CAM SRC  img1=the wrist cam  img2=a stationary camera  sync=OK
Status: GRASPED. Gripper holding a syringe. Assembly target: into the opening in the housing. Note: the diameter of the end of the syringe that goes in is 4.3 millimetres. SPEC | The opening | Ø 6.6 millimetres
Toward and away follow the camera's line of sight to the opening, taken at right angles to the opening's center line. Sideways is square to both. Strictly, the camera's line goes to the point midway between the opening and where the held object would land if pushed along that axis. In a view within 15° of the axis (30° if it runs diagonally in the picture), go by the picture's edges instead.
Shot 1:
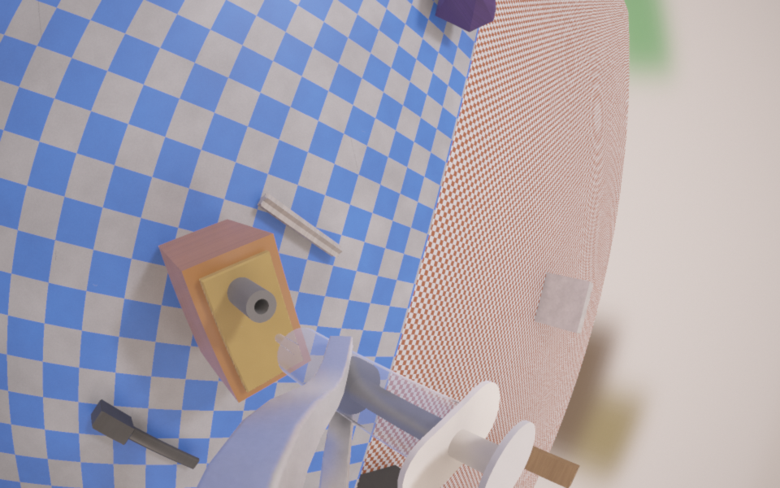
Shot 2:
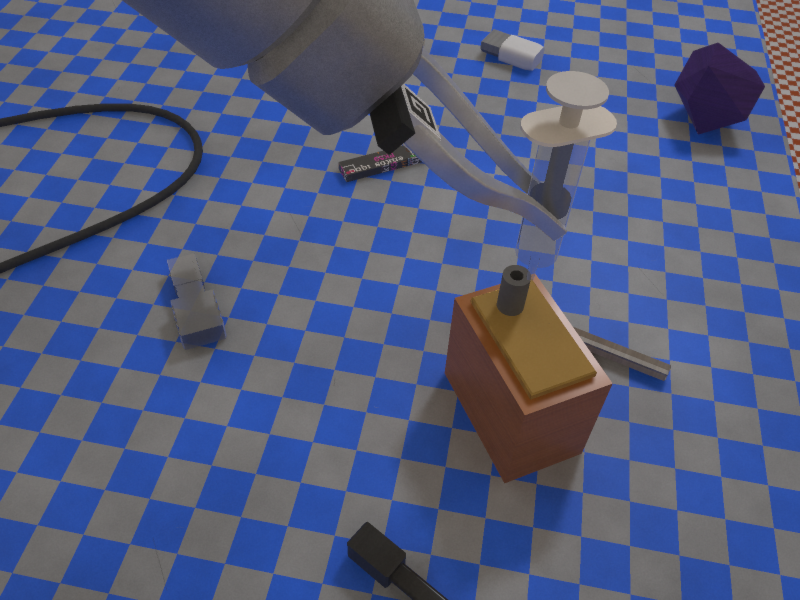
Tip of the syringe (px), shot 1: [278, 337]
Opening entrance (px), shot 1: [261, 306]
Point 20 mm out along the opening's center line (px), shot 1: [284, 322]
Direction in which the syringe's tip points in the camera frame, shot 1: [-0.70, -0.12, 0.71]
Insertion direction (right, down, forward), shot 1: [-0.68, -0.15, 0.71]
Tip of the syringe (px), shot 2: [530, 278]
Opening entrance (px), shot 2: [516, 275]
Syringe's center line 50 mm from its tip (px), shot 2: [550, 195]
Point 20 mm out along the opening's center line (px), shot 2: [523, 246]
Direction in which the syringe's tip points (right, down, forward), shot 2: [-0.04, 0.67, 0.74]
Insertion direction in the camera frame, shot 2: [-0.03, 0.64, 0.77]
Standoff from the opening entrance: 9.7 mm
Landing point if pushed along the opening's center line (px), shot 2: [526, 291]
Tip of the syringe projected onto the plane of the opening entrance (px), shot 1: [268, 329]
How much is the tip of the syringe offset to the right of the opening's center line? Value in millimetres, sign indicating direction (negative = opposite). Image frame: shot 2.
6.2
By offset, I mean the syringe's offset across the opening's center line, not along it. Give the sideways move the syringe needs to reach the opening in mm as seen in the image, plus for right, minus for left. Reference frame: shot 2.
-6.2 mm
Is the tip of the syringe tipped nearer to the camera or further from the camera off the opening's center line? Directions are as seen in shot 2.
Nearer
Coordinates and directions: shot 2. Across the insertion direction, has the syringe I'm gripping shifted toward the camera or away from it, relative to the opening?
It has shifted toward the camera.
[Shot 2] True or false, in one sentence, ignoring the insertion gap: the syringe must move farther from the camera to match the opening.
True, it must move farther from the camera.
